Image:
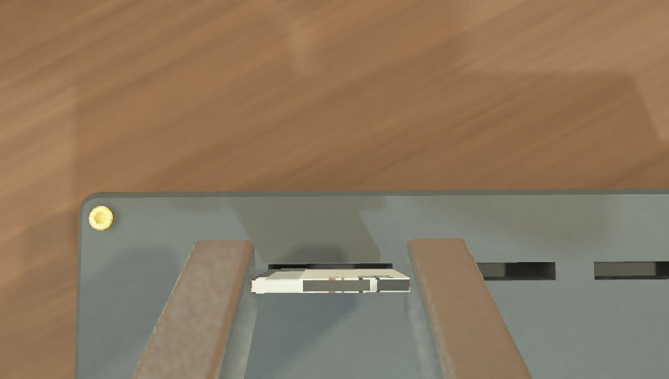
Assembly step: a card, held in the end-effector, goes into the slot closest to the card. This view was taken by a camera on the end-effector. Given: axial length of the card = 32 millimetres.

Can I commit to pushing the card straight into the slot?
Yes. It's lined up and straight, so slide it straight in.
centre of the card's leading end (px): [330, 273]
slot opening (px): [330, 272]
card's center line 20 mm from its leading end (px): [330, 280]
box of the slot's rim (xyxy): [268, 263, 392, 282]
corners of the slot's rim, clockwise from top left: [268, 264], [392, 263], [392, 281], [268, 282]
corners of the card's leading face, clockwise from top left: [270, 269], [390, 268], [390, 278], [270, 279]
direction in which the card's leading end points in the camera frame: [-0.01, 0.09, 1.00]

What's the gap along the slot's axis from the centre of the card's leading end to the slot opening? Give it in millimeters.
Hard to tell from nearly end-on: probably 1 to 15 mm. A side view would help.
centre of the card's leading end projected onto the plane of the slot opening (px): [330, 272]
